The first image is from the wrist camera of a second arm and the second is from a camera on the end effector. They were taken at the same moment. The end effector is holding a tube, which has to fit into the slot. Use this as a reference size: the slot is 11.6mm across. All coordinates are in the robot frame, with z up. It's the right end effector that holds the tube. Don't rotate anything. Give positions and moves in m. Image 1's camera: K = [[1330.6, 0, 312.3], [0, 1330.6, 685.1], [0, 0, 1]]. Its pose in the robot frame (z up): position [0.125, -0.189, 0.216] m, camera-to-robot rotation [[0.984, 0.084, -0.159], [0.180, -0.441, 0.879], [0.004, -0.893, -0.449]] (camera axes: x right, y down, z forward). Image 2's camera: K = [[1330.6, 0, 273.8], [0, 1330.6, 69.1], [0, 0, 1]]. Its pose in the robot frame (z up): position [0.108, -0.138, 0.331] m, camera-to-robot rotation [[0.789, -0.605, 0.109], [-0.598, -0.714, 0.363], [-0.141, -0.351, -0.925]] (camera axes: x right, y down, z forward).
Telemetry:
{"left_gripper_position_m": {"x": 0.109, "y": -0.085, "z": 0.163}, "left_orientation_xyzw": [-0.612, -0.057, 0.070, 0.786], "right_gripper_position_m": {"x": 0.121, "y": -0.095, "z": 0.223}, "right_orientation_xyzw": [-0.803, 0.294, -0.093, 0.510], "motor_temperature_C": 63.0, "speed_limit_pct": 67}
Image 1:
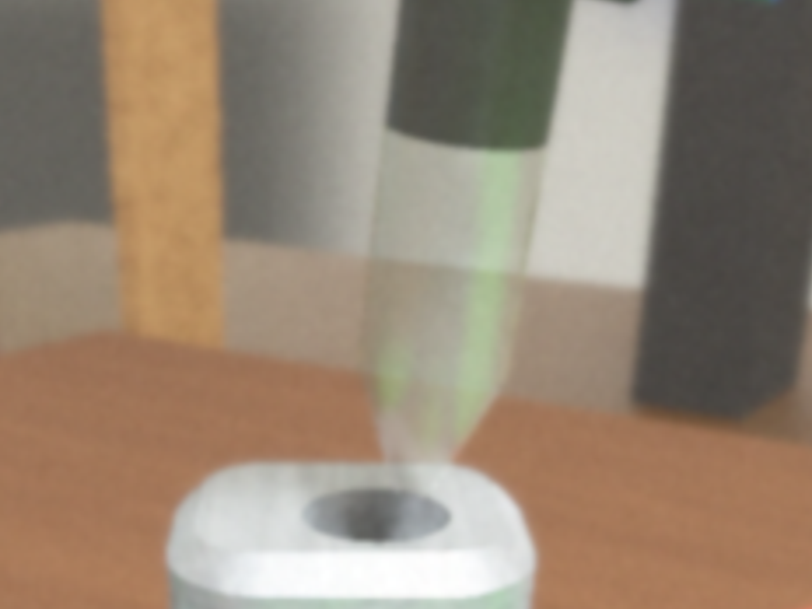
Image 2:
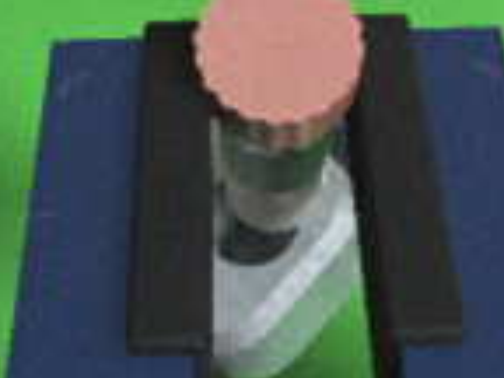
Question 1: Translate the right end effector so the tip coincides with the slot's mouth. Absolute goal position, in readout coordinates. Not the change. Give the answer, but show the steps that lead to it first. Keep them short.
Now at {"x": 0.121, "y": -0.095, "z": 0.223}
Move by {"x": -0.003, "y": 0.001, "z": -0.002}
x: 0.121 - 0.003 = 0.118
y: -0.095 + 0.001 = -0.094
z: 0.223 - 0.002 = 0.221
Answer: {"x": 0.118, "y": -0.094, "z": 0.221}

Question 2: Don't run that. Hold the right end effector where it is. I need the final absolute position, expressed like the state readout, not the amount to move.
{"x": 0.121, "y": -0.095, "z": 0.223}

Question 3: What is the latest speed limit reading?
67%
